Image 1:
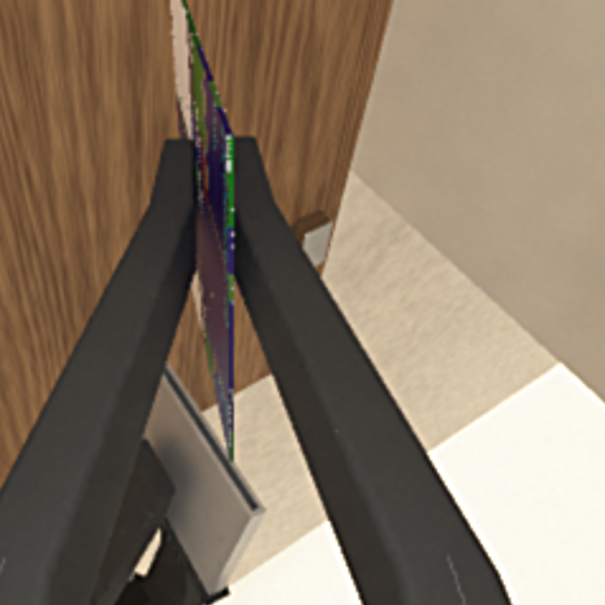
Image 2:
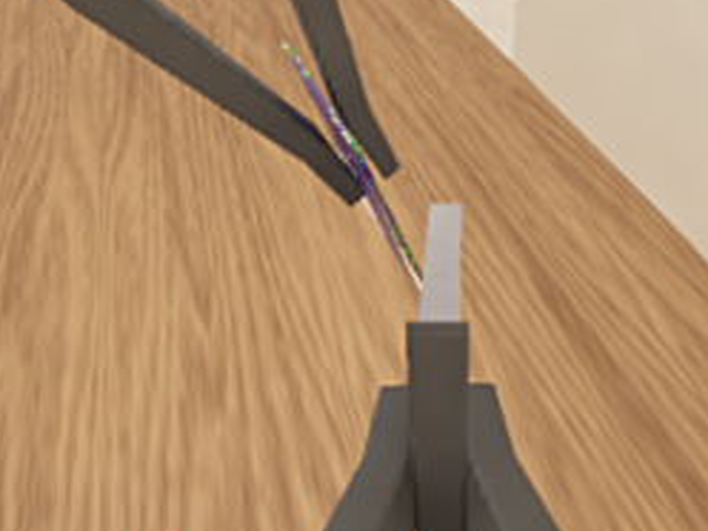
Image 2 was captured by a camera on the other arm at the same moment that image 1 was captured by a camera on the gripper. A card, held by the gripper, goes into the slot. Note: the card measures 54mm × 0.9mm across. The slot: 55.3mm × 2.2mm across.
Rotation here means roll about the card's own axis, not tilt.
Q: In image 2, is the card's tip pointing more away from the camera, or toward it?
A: Toward

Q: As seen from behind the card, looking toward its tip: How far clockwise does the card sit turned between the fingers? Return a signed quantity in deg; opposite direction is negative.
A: -9.7

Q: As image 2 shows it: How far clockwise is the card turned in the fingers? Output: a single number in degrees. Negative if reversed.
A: 9.7

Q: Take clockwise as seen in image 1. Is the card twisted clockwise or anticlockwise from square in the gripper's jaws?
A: Anticlockwise

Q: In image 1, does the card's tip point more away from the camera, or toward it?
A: Away
